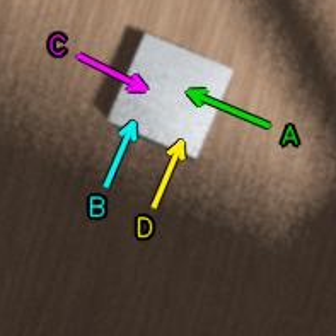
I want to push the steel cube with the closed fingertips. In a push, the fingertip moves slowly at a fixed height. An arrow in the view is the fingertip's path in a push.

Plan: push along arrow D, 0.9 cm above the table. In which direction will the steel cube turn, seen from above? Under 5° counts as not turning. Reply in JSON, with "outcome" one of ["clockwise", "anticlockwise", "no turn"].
{"outcome": "anticlockwise"}
